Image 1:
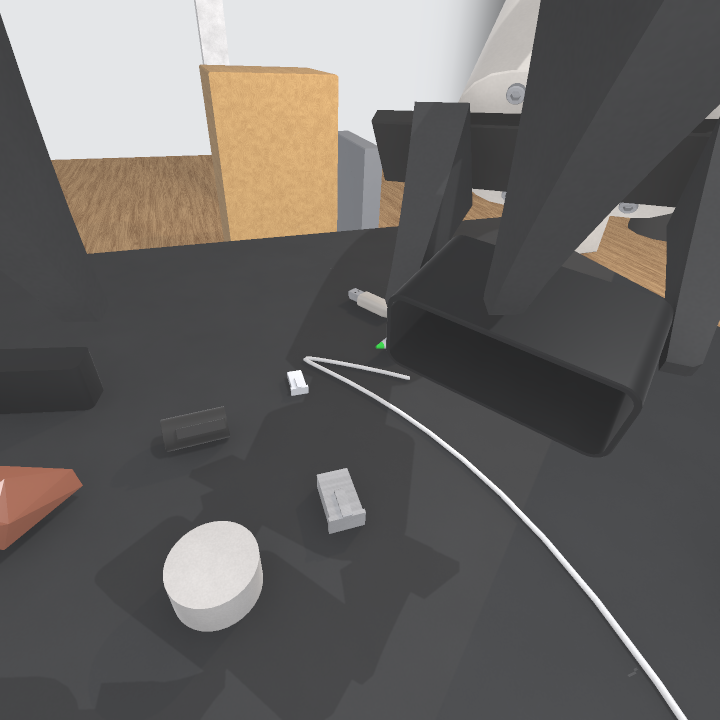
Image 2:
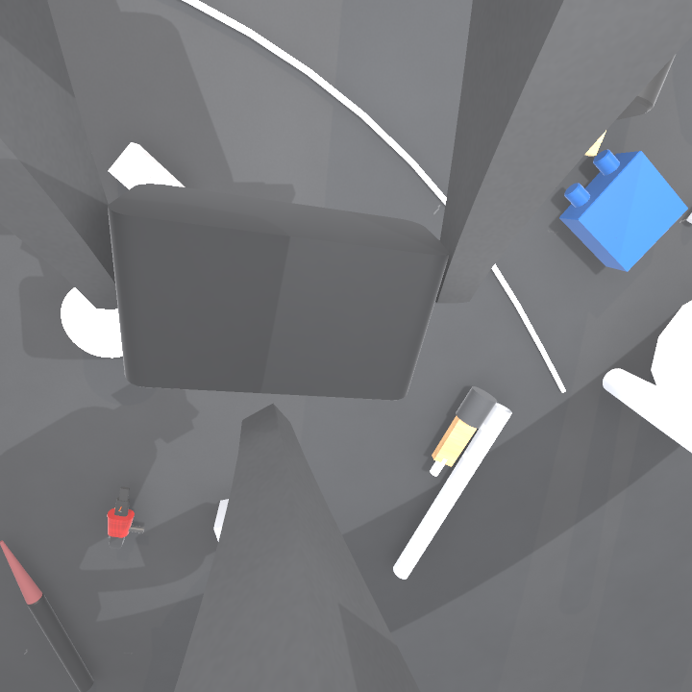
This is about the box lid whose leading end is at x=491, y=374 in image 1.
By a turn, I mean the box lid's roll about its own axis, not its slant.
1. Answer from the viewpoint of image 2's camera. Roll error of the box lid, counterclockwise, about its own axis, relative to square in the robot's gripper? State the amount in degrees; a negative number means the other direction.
+5.3
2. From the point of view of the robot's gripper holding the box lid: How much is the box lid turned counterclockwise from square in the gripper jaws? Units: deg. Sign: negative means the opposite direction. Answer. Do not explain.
+5.3
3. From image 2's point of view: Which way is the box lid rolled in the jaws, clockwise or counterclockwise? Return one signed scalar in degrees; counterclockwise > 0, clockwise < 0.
+5.3
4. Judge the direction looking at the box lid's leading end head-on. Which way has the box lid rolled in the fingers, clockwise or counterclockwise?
Clockwise
